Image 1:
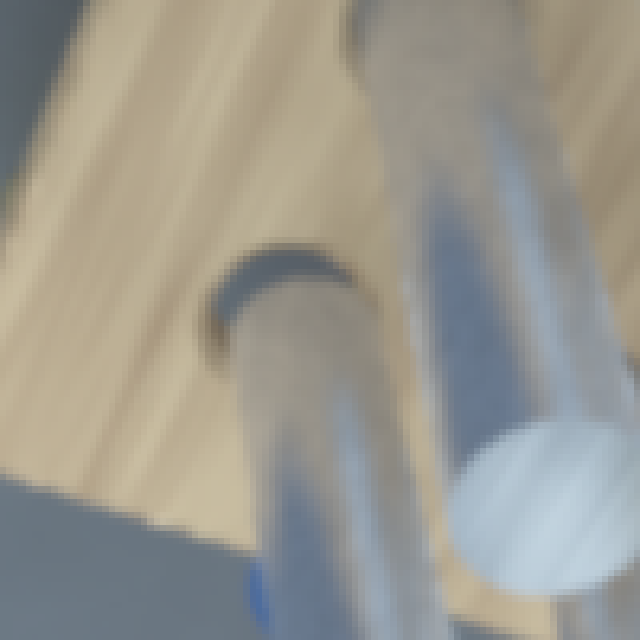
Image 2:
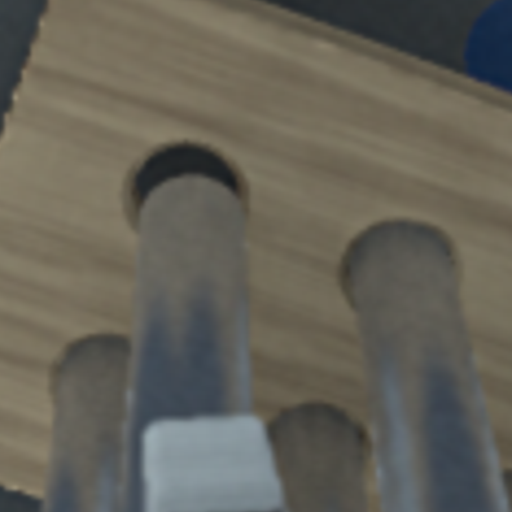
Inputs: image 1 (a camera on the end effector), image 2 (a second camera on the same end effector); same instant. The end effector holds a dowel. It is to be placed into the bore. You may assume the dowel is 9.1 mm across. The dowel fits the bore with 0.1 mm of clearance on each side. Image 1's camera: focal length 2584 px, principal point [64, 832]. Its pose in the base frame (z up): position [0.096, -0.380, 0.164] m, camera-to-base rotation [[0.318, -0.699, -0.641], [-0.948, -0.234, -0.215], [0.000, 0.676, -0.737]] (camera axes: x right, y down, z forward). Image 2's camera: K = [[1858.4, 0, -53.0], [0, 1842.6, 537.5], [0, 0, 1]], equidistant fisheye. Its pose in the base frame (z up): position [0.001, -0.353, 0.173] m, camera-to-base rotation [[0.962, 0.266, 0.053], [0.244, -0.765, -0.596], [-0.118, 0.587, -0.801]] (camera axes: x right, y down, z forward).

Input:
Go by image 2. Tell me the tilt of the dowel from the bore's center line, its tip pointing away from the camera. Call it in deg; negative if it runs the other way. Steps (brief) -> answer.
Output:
If it were straight, the dowel would be seen about 26° from end-on
It's seen about 28° from end-on
Its tail end leans 28 - 26 = 2° further from the camera, so its tip points nearer to the camera
Final answer: -2
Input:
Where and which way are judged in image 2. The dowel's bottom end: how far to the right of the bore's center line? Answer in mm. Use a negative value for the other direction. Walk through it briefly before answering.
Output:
Tip at [192, 222], bore at [185, 198]
Gap along the axis ≈ 3.3 mm
Pushed straight in, it lands at [192, 206]
Its miss has a component of 6.8 px to the right
Scale that way ≈ 11.49 px/mm
Offset = 6.8 / 11.49 = 0.6 mm
Final answer: 0.6
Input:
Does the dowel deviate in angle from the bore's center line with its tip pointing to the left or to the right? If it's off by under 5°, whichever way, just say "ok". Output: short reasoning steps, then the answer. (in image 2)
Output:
Tip at [192, 222]
20 mm back along its center line: [190, 345]
If it were straight, that would be at [190, 337]
The difference has a component of 0.2 px to the right
At about 13.08 px/mm, that's 0.2 / 13.08 = 0.0 mm
Its tail end leans asin(0.0 / 20) = 0° that way
Final answer: ok
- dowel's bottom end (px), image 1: [305, 344]
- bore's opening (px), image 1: [287, 323]
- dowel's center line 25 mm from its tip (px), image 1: [353, 599]
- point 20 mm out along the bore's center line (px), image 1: [310, 516]
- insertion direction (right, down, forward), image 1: [0.00, -0.68, 0.74]
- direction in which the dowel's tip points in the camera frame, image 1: [-0.03, -0.68, 0.74]
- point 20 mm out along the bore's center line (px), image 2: [183, 308]
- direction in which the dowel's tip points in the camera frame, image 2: [0.12, -0.61, 0.78]
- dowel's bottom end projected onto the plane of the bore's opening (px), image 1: [301, 315]
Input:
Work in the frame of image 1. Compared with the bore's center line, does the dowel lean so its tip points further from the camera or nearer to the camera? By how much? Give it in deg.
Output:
0°
